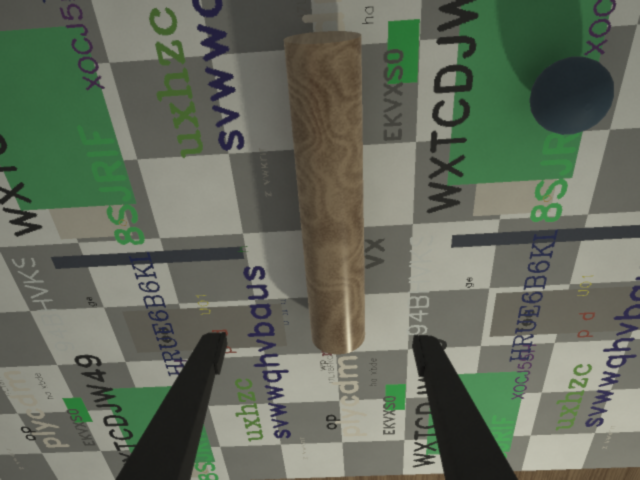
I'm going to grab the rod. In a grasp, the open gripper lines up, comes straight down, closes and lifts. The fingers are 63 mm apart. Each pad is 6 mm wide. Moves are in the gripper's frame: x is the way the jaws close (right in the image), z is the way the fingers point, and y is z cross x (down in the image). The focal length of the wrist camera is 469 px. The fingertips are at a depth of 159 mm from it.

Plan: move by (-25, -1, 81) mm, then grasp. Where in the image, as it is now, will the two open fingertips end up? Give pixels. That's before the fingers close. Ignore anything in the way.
(205, 219) and (334, 220)

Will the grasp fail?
Yes.

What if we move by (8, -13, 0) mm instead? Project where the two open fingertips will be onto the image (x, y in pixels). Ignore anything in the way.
(249, 309) and (442, 311)

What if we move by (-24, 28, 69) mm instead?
(208, 281) and (335, 283)
